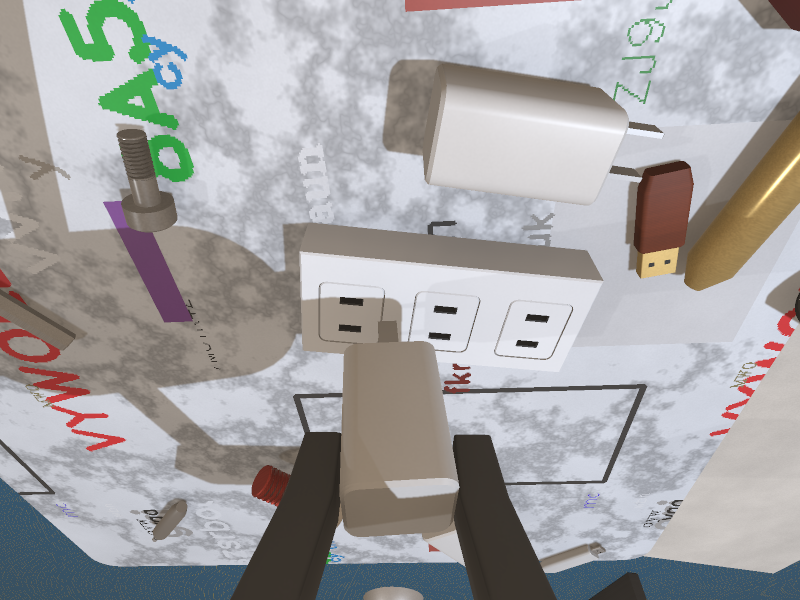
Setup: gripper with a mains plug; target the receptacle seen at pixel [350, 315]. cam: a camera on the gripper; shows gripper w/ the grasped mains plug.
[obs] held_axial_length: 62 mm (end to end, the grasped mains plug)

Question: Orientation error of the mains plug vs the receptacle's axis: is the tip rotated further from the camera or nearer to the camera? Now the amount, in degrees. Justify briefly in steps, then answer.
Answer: If it were straight, the mains plug would be seen about 44° from end-on
It's seen about 44° from end-on
Its tail end leans 44 - 44 = 0°
Answer: 0°
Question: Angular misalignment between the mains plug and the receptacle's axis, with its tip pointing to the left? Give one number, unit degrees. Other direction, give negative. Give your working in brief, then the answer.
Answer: Tip at (387, 335)
50 mm back along its center line: (396, 467)
If it were straight, that would be at (381, 467)
The difference has a component of 15.3 px to the right
At about 3.8 px/mm, that's 15.3 / 3.8 = 4.0 mm
Its tail end leans asin(4.0 / 50) = 5° that way, so its tip points to the left
Answer: 5
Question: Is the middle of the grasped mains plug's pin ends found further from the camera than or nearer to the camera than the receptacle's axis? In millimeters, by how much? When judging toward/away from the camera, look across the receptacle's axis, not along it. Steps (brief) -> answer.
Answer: Tip at (387, 335), receptacle at (350, 315)
Gap along the axis ≈ 6.6 mm
Pushed straight in, it lands at (387, 322)
Its miss has a component of 4.1 px further from the camera
Scale that way ≈ 2.1 px/mm
Offset = 4.1 / 2.1 = 2.0 mm
Answer: 2.0 mm further
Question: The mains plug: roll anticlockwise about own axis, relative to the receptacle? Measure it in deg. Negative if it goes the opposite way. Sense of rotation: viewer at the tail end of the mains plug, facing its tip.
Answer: 6
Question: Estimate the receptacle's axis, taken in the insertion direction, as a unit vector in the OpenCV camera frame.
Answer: [0.01, -0.63, 0.77]
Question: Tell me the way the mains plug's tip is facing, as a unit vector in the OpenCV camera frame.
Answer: [-0.07, -0.63, 0.77]
